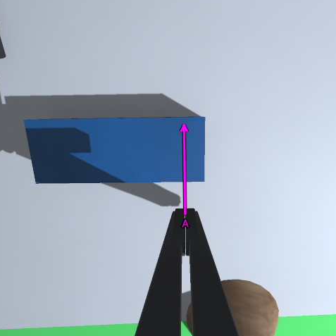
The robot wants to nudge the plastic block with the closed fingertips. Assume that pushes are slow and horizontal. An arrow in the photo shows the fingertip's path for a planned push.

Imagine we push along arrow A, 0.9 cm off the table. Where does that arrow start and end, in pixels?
From (185, 214) to (183, 125)

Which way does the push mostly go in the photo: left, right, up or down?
up

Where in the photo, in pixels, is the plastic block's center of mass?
(123, 148)

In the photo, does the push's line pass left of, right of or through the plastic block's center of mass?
Right of it

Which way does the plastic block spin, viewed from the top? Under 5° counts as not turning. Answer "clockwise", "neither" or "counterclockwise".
counterclockwise
